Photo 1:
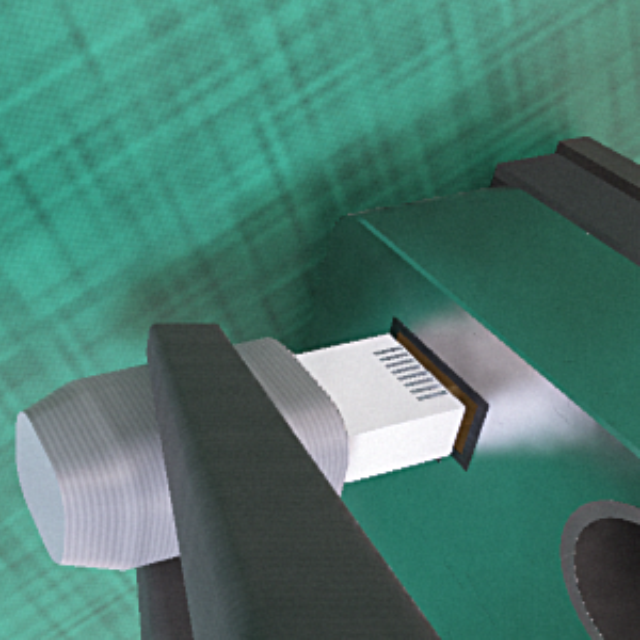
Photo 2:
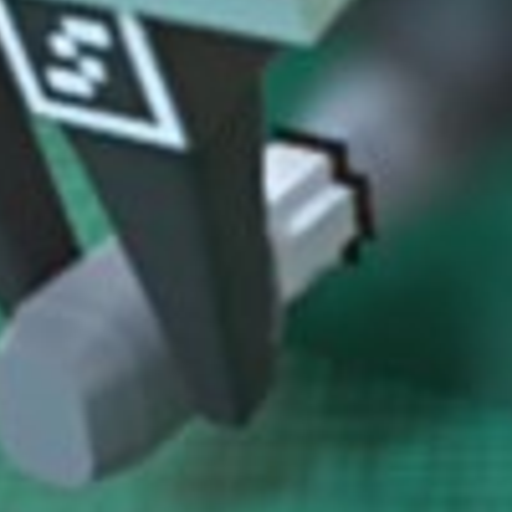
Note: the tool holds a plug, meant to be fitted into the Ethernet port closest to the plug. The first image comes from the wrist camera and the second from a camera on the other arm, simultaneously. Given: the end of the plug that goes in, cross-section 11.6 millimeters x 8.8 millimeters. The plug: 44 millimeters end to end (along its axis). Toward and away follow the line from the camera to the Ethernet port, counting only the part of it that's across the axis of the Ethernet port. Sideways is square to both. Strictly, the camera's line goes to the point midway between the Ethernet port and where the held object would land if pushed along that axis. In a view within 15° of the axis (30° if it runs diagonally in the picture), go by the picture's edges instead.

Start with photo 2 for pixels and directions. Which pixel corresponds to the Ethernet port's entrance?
[315, 194]
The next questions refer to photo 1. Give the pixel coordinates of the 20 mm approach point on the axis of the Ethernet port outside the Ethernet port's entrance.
[265, 430]
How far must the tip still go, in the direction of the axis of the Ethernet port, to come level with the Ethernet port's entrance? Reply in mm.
1 mm
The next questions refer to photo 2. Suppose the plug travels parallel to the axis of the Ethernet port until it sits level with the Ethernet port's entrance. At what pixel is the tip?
[314, 195]
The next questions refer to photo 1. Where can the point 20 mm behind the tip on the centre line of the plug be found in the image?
[255, 432]
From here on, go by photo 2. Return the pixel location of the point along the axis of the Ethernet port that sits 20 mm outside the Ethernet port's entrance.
[200, 288]
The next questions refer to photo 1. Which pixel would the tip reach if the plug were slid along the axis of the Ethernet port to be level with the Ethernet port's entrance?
[429, 389]
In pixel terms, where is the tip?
[420, 391]
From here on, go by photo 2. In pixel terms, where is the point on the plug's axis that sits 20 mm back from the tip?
[193, 293]
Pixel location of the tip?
[308, 199]
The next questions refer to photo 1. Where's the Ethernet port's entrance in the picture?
[429, 390]
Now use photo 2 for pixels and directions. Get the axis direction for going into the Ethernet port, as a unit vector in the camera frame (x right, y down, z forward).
[0.61, -0.38, 0.69]
